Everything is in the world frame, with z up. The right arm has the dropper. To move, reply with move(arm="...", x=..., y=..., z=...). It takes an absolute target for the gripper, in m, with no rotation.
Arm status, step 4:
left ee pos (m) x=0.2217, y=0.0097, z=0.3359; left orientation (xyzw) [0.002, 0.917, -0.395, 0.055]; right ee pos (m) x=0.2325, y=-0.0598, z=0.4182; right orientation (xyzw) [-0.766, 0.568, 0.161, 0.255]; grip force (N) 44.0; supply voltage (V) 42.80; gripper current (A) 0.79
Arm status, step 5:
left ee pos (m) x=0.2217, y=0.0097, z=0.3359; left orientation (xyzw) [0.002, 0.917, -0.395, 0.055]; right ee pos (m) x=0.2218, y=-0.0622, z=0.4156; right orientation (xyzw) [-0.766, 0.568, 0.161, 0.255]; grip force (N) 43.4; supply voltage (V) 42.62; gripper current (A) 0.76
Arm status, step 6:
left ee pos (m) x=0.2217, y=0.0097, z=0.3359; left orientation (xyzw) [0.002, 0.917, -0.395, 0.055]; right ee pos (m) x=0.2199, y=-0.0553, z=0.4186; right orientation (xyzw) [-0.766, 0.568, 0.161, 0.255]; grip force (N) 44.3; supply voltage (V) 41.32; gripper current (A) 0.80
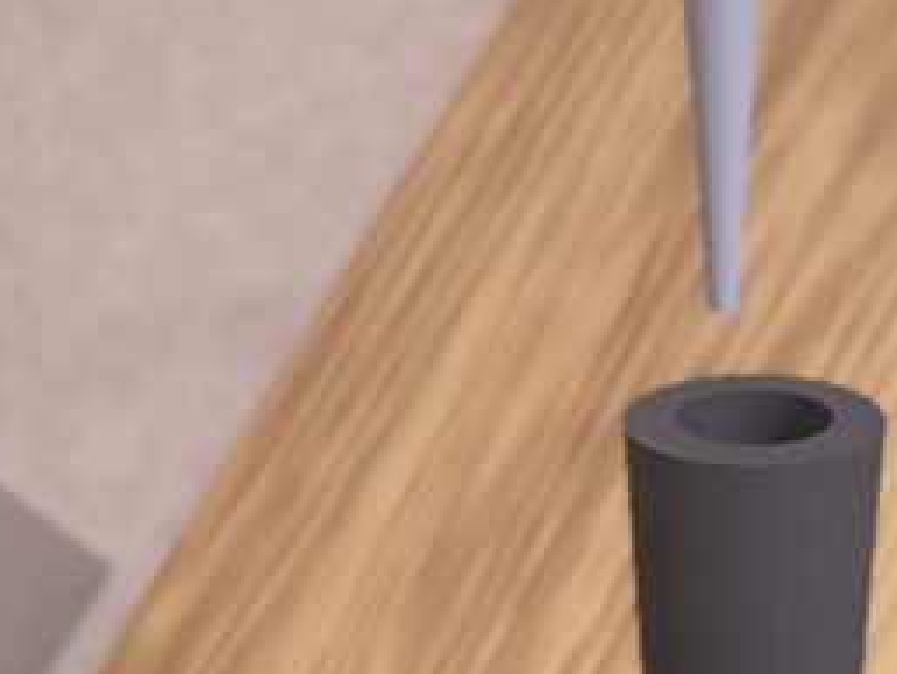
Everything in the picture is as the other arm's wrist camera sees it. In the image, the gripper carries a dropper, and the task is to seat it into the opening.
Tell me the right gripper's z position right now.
0.4186
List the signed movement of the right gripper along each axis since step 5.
x=-0.0019, y=0.0069, z=0.0030
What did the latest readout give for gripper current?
0.80 A
